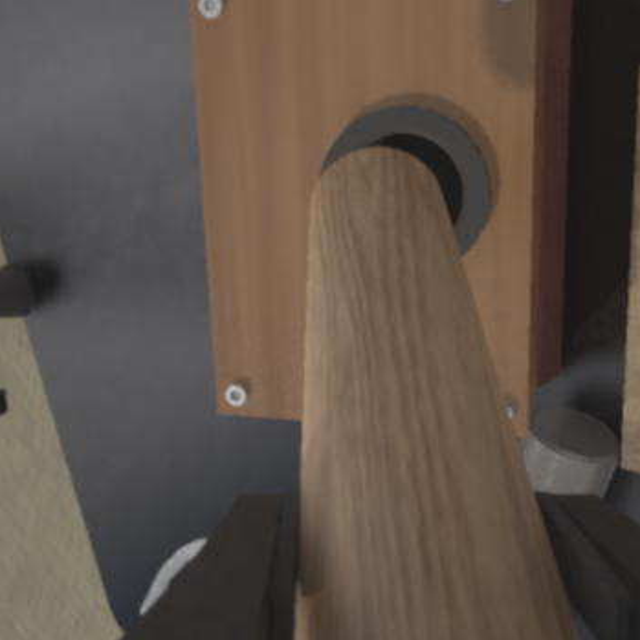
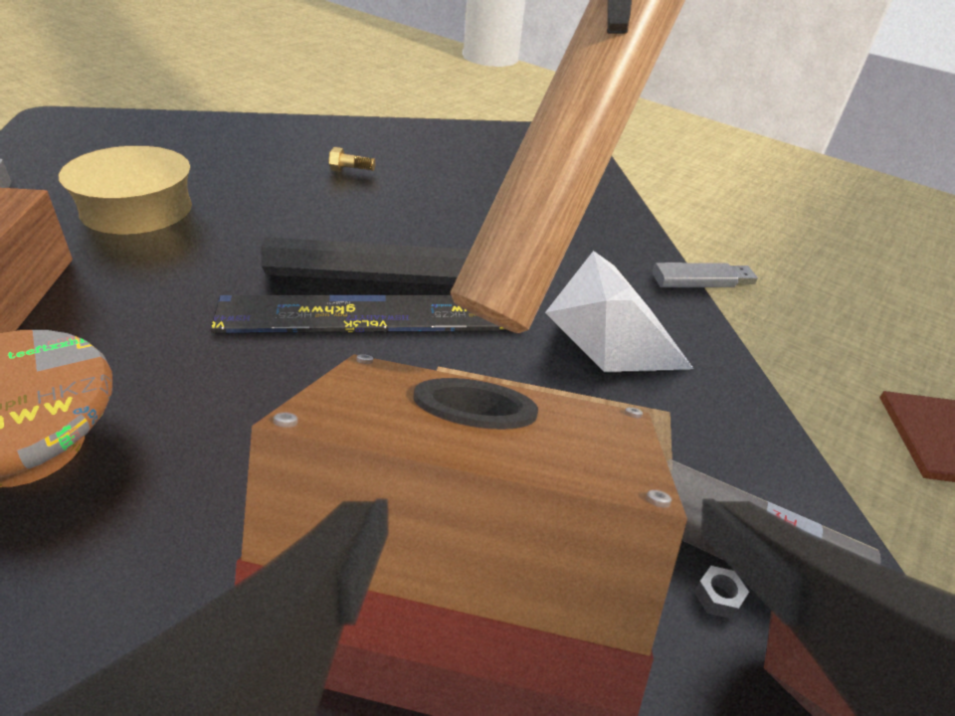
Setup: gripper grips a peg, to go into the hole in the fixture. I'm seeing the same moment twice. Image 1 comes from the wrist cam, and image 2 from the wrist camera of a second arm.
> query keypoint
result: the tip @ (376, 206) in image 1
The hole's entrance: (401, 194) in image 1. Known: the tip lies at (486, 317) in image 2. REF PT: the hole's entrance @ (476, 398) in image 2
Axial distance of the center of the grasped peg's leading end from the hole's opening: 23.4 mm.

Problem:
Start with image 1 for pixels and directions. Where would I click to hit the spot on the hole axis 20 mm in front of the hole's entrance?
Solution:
(379, 209)
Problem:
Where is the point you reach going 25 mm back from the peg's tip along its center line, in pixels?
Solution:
(384, 268)
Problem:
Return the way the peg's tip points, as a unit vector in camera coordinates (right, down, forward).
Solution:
[0.00, -0.48, 0.88]
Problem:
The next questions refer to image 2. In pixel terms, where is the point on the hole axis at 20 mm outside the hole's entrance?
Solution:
(488, 330)
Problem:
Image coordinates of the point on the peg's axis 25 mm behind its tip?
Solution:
(525, 236)
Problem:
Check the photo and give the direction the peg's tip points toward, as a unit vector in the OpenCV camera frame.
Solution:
[-0.43, 0.90, 0.00]
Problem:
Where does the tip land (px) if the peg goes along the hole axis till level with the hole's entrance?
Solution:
(472, 397)
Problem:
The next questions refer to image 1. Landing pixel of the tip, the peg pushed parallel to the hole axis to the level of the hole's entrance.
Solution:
(402, 189)
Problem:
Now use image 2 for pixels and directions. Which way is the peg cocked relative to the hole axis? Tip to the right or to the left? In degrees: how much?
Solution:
16° left
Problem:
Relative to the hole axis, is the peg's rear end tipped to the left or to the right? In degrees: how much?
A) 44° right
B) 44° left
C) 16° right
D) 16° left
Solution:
C
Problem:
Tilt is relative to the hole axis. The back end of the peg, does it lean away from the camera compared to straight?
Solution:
Yes
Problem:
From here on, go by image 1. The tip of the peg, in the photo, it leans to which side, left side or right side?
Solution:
left
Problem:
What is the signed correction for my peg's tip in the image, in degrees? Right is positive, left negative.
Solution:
16°
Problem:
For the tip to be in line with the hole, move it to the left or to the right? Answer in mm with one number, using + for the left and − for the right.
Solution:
0
